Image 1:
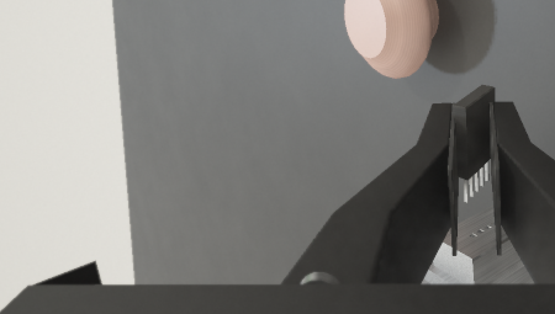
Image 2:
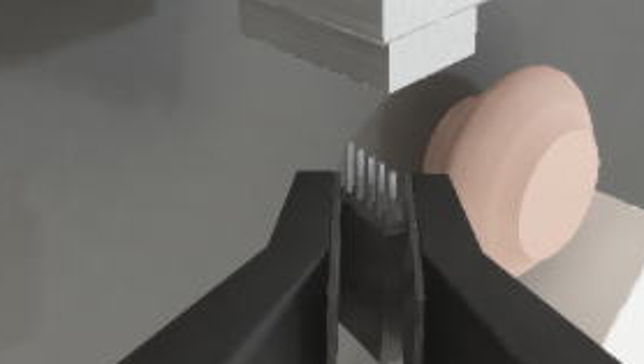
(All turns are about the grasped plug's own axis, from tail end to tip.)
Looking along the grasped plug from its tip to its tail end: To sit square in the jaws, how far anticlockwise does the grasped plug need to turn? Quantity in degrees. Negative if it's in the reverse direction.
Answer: -30
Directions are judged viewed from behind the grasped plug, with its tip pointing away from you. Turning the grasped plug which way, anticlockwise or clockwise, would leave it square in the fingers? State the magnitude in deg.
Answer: 30° anticlockwise
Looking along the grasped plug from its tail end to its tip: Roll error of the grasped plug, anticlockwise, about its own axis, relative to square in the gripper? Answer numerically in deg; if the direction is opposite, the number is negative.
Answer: -30
